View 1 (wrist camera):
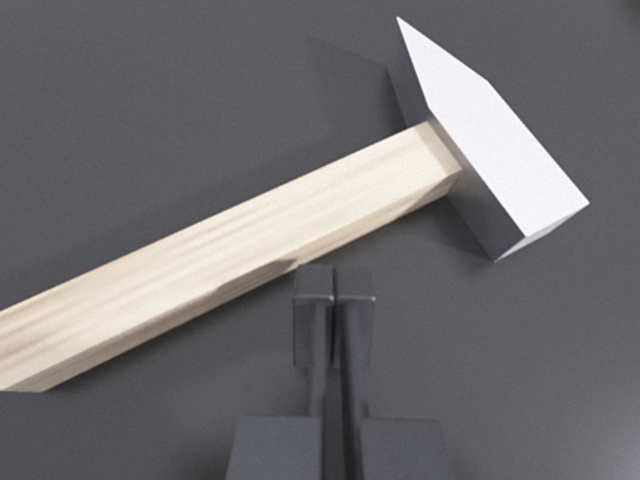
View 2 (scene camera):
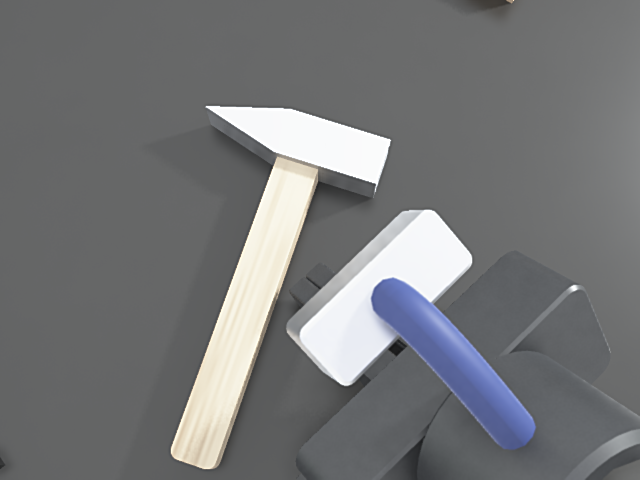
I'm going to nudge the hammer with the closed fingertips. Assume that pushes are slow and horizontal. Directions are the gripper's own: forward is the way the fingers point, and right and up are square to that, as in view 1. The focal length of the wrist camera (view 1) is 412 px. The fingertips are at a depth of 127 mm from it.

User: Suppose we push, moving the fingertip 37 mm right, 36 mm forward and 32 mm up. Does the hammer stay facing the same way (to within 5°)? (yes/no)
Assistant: no

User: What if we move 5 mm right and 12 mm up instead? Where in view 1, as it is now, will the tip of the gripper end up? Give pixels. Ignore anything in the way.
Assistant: (349, 267)
